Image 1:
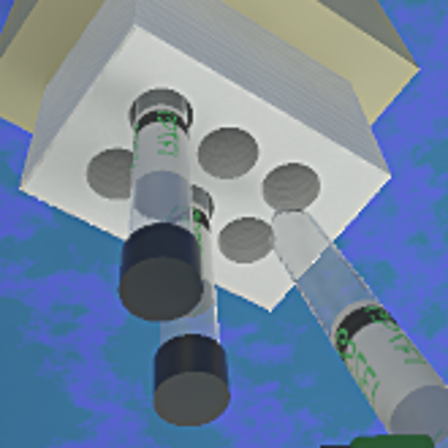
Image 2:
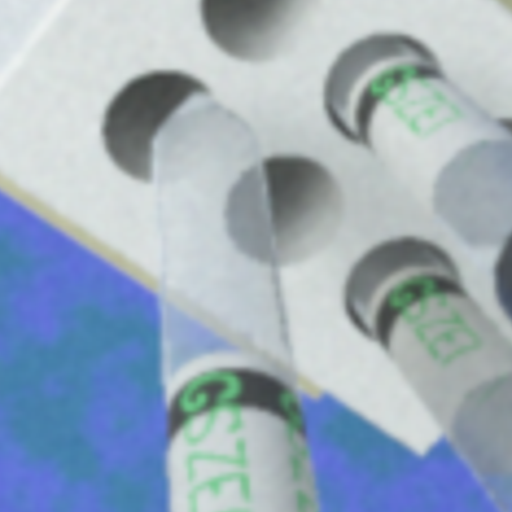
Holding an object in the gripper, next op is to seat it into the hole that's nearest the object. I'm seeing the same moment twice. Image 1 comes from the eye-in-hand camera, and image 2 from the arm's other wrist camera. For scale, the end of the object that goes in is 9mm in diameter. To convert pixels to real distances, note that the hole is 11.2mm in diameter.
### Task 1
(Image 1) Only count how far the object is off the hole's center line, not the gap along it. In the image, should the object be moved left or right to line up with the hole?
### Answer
Right
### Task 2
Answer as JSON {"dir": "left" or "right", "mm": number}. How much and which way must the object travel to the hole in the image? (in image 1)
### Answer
{"dir": "right", "mm": 3.2}
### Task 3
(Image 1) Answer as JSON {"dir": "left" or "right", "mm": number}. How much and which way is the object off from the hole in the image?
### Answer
{"dir": "left", "mm": 3.2}
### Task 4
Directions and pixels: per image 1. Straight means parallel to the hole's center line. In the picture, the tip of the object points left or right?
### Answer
left
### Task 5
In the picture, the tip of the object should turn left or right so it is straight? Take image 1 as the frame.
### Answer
right
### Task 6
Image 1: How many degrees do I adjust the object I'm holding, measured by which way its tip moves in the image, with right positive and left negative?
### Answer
12°
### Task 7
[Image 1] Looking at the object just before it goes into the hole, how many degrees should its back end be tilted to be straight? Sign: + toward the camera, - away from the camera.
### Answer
-9°
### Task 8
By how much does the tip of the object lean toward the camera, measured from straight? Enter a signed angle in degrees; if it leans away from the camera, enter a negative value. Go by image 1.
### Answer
-9°
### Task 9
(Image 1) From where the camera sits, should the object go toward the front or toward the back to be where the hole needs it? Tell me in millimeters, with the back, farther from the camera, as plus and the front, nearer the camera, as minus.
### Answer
-2.8 mm
